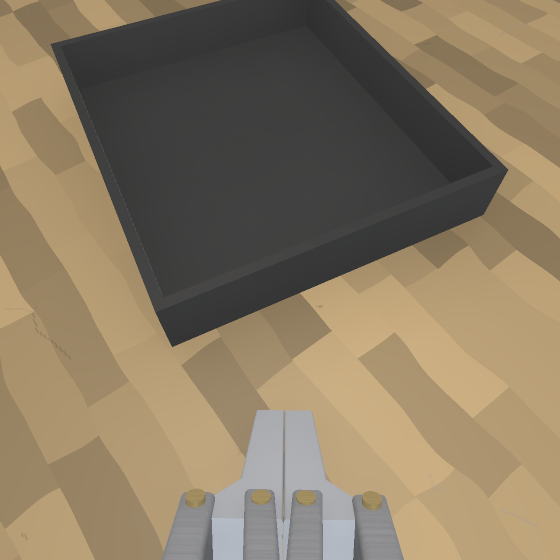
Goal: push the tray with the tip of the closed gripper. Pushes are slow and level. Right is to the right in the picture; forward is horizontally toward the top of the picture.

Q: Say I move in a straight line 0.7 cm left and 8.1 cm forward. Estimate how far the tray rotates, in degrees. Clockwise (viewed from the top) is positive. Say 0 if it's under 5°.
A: 0

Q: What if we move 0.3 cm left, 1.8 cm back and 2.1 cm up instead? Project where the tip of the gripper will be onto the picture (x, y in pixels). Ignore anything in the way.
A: (272, 475)
